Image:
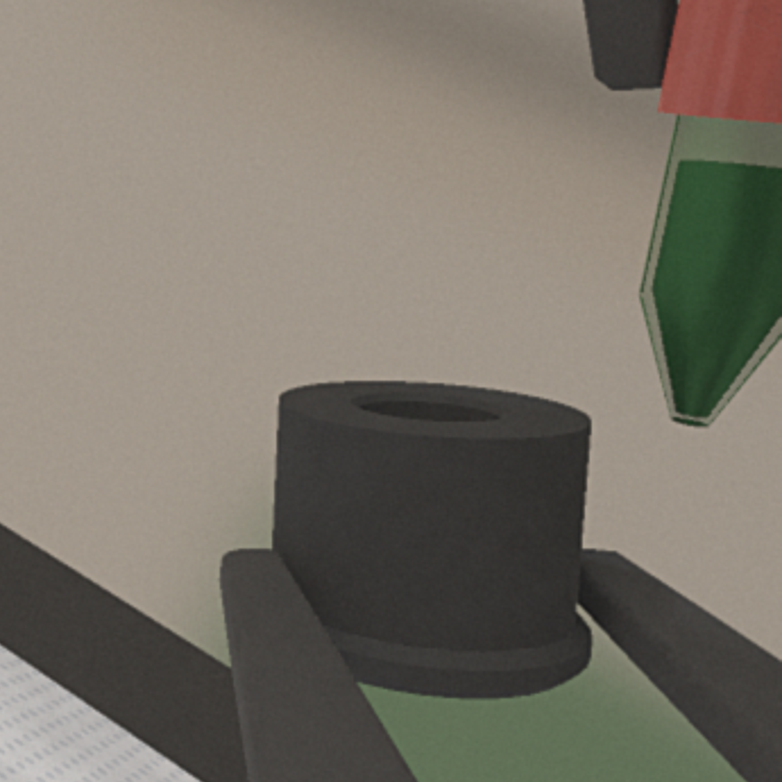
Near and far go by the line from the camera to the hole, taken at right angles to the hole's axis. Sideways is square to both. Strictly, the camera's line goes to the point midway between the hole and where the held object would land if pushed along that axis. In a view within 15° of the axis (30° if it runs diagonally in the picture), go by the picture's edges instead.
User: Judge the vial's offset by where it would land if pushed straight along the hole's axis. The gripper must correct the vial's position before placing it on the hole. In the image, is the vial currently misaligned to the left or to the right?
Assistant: To the right

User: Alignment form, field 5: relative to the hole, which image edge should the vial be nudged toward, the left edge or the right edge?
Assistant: Left edge

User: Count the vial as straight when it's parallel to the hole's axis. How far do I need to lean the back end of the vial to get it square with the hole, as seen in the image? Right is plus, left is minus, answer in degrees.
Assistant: -6.0°

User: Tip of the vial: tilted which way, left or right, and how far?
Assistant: 6.0° to the left

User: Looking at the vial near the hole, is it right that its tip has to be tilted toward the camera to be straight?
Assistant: Yes
